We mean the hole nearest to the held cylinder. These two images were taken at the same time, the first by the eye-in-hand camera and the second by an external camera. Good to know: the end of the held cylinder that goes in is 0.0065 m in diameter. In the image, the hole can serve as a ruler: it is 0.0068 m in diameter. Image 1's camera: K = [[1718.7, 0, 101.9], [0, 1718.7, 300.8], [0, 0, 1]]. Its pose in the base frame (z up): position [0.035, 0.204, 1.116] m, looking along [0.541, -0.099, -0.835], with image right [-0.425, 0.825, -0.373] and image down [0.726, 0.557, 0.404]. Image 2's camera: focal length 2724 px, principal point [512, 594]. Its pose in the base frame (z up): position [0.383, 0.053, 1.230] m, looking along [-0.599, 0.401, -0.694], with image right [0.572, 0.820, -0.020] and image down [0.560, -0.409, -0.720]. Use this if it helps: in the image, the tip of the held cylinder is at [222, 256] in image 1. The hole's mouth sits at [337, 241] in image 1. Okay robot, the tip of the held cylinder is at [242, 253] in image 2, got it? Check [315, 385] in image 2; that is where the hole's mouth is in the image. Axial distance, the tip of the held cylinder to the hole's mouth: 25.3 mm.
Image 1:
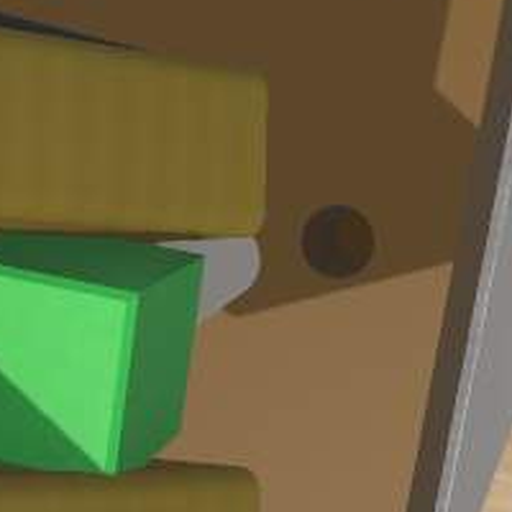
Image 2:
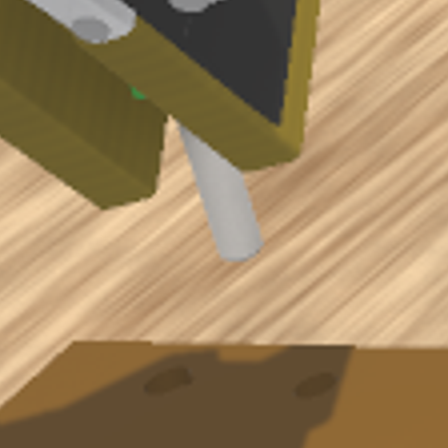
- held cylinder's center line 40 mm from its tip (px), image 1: [35, 369]
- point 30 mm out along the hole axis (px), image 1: [254, 259]
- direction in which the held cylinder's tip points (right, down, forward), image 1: [0.34, -0.19, 0.92]
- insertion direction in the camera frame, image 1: [0.34, -0.08, 0.94]
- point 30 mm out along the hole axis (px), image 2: [241, 211]
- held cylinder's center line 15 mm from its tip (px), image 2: [213, 160]
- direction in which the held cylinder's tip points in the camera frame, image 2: [0.21, 0.79, 0.57]
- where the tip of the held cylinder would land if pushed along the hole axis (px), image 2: [305, 399]
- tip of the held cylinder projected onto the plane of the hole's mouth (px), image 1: [297, 242]
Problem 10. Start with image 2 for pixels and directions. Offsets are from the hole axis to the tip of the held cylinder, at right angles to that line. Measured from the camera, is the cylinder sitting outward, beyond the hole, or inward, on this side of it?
Inward
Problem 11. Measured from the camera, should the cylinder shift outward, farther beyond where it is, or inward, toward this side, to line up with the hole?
Outward
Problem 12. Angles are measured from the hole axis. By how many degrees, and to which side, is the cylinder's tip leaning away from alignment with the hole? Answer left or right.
5.2 degrees, left
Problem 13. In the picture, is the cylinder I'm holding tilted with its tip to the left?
Yes
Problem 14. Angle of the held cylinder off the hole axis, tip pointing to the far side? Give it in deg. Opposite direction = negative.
3.7
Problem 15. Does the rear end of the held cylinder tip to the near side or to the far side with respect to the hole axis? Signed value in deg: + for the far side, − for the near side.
-3.7
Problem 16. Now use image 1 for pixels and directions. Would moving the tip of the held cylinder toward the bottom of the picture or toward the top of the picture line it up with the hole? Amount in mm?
up, 0.1 mm
